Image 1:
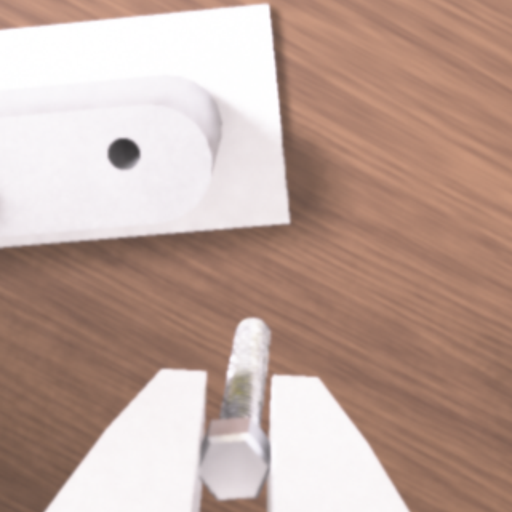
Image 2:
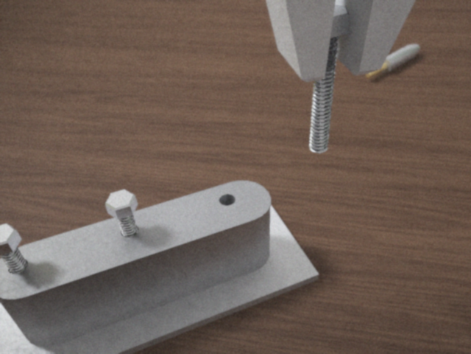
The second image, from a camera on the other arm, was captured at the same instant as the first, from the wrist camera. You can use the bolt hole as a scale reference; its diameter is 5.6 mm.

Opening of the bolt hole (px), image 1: (123, 154)
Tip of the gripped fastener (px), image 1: (253, 333)
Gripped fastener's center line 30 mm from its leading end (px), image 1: (237, 438)
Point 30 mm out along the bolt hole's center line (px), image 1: (92, 208)
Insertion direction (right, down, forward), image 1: [0.06, -0.20, 0.98]
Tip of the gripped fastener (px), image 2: (318, 148)
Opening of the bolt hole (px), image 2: (227, 199)
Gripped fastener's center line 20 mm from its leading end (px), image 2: (323, 82)
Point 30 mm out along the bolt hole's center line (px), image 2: (221, 125)
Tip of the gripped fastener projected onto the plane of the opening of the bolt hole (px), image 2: (310, 221)
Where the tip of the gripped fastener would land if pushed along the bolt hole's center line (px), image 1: (259, 262)

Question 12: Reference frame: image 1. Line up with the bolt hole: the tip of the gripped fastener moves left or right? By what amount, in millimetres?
Left, 26.4 mm

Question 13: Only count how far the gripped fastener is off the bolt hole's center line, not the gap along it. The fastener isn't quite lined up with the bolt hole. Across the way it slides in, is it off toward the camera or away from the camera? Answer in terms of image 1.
away

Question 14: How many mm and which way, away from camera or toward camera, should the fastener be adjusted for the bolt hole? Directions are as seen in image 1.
11.5 mm toward the camera.
